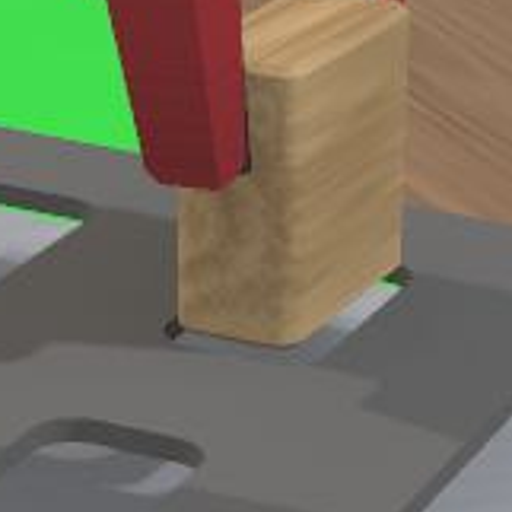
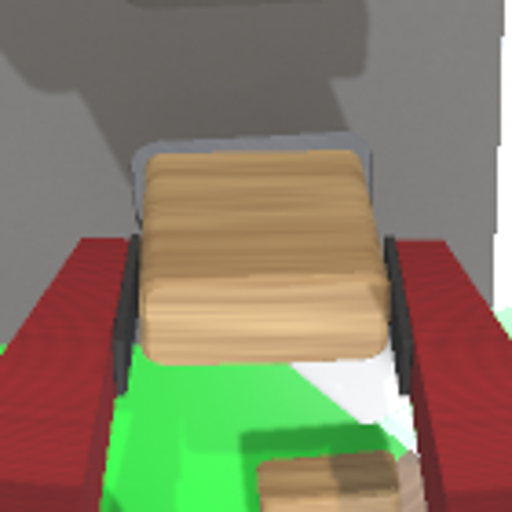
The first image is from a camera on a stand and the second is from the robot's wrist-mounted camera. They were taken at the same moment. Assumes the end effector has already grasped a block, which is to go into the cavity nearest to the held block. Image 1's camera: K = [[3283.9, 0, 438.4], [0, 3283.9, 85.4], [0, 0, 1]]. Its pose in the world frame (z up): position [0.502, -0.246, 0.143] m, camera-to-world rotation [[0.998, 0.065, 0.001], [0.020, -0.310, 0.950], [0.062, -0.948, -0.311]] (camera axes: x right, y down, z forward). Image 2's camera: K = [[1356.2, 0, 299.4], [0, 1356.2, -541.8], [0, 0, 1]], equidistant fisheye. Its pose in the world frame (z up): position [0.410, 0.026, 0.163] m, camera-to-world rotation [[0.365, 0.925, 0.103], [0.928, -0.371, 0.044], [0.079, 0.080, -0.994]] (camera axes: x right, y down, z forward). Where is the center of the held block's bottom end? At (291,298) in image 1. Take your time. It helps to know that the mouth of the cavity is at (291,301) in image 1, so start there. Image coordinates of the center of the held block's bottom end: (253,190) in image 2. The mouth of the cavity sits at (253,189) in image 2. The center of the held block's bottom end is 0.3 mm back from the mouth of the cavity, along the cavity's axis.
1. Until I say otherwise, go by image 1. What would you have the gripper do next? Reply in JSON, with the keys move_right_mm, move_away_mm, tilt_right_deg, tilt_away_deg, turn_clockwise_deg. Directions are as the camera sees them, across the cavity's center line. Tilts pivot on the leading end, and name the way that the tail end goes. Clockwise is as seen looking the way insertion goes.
{"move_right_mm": 0.0, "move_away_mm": 0.0, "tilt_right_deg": 2, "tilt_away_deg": 0, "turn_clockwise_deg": -2}

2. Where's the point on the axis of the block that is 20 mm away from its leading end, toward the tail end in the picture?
(297,60)

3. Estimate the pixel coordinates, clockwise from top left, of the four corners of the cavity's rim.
(147,337), (276,238), (424,267), (306,371)

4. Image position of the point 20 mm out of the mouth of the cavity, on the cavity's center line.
(303,64)

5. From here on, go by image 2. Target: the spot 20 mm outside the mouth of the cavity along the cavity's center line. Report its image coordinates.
(264,308)

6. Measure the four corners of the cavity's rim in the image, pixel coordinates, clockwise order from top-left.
(127,141), (372,129), (373,229), (138,242)

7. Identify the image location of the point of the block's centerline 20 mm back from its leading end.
(263,306)

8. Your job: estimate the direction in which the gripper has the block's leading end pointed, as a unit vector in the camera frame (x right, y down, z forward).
[-0.08, -0.05, 1.00]

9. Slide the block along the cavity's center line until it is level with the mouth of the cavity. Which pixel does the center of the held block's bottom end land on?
(253,189)

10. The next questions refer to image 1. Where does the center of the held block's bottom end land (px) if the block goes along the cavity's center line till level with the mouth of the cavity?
(291,301)
